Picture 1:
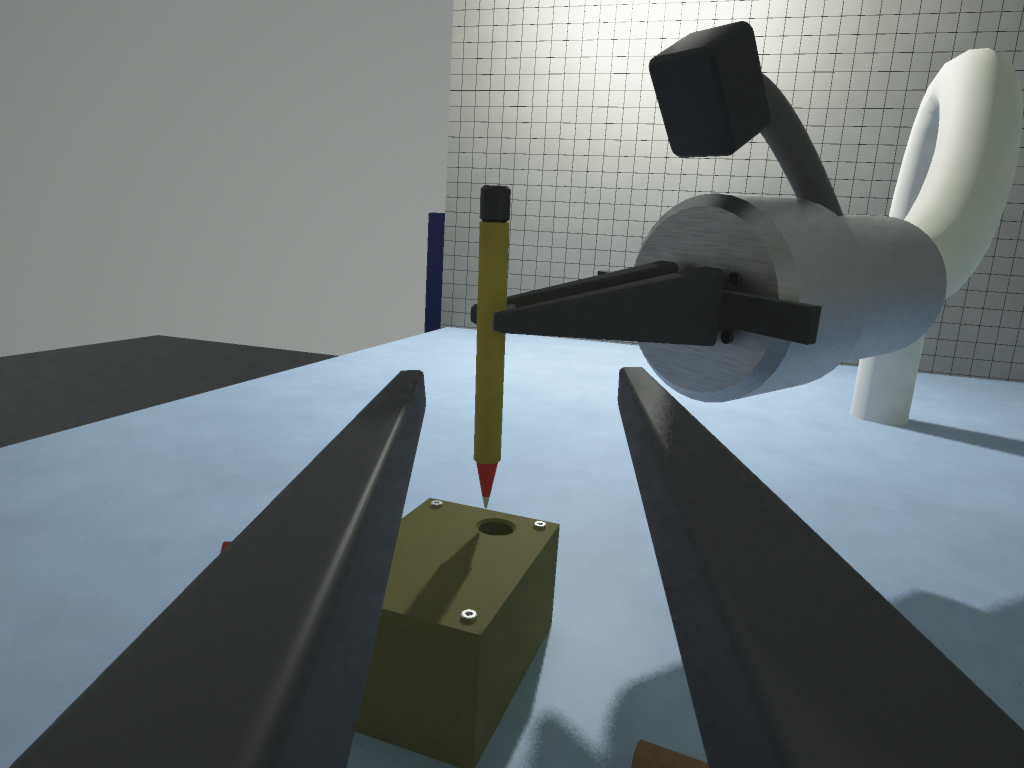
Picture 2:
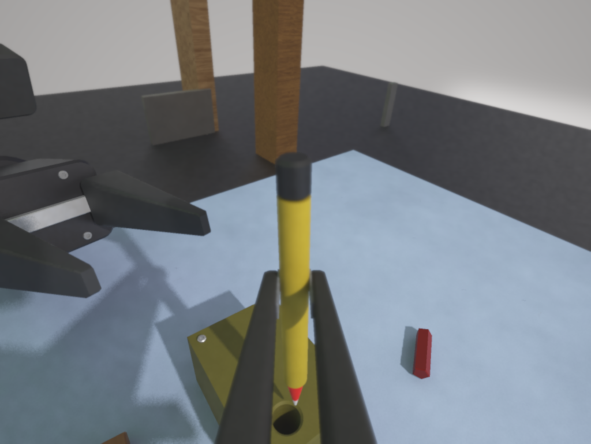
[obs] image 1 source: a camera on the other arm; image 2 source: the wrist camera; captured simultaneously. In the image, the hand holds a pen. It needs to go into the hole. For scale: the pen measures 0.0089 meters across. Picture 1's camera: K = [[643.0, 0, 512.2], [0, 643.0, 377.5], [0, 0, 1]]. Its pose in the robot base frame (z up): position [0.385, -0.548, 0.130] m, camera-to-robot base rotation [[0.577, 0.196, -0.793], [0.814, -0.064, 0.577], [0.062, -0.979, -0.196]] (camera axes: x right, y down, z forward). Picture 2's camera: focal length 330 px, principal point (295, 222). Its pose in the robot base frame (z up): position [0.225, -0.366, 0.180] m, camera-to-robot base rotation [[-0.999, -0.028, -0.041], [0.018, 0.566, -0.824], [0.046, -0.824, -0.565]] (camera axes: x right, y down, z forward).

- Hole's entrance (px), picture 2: (286, 417)
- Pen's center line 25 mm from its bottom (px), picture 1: (487, 437)
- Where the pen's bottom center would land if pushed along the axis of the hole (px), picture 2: (294, 411)
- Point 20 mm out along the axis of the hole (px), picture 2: (288, 391)
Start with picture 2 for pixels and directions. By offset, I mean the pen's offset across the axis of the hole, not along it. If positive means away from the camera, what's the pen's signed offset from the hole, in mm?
+2.6 mm
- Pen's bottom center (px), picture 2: (295, 404)
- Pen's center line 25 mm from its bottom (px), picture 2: (295, 364)
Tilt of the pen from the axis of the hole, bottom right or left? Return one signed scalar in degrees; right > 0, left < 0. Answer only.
+3.1
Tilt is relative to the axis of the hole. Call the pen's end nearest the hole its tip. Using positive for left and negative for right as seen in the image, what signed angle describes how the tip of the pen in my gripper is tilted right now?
-3.1°
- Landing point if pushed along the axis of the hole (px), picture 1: (484, 524)
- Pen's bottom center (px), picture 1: (485, 507)
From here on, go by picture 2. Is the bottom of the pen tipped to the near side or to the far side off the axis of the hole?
Near side
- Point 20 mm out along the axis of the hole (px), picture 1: (499, 469)
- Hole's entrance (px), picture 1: (496, 526)
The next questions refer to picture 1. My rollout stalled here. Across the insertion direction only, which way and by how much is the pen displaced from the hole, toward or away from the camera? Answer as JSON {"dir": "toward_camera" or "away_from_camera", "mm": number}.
{"dir": "away_from_camera", "mm": 1.4}
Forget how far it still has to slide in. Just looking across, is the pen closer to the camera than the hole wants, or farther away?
farther away
